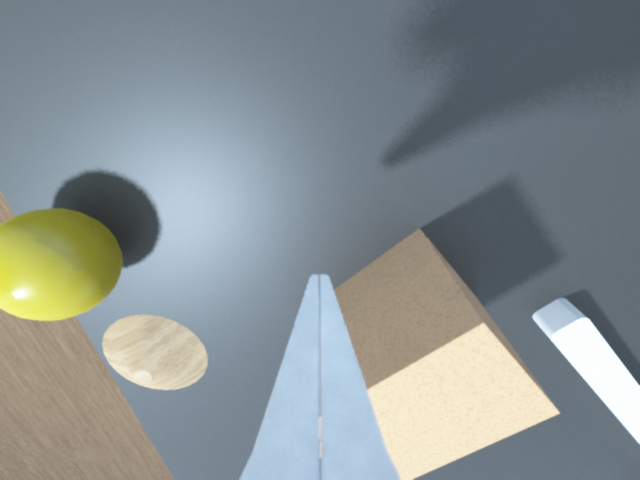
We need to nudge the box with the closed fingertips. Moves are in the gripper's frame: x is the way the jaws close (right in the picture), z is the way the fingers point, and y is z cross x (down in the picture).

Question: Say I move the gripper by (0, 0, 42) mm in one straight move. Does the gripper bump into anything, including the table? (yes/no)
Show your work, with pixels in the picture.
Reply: Path of the gripper's tip: (319, 279) to (319, 228)
Height above the table: 65 mm to 23 mm
Nothing is in the way.
Answer: no

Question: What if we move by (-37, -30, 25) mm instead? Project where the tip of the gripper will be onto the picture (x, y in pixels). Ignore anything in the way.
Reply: (220, 174)

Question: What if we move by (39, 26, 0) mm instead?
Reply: (421, 335)

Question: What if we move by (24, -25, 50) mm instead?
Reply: (372, 170)

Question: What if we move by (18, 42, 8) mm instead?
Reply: (363, 352)
